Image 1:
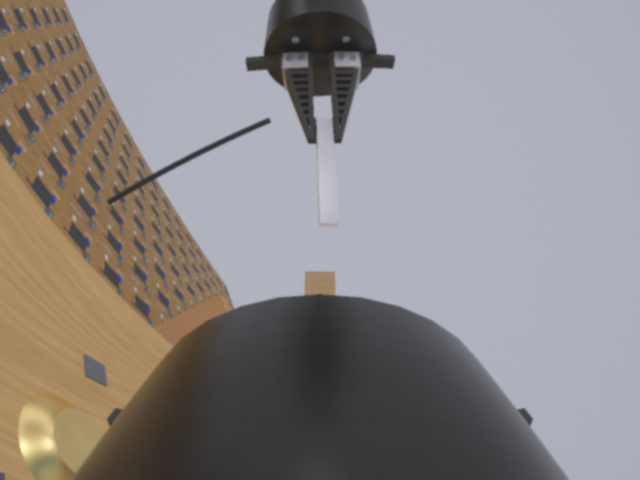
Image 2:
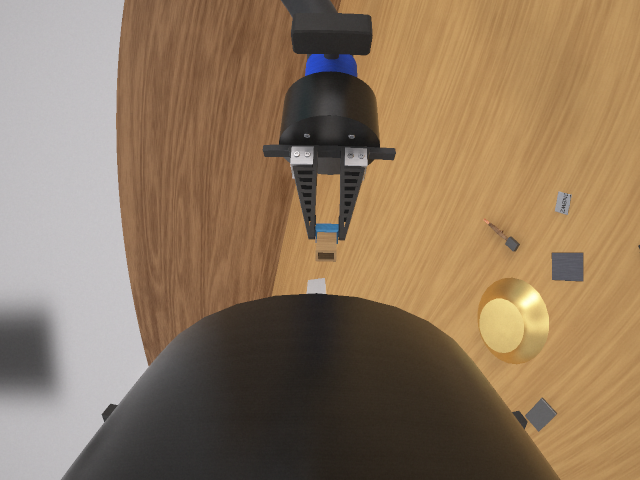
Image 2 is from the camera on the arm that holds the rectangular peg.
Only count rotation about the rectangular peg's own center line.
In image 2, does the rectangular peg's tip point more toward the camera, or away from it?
away
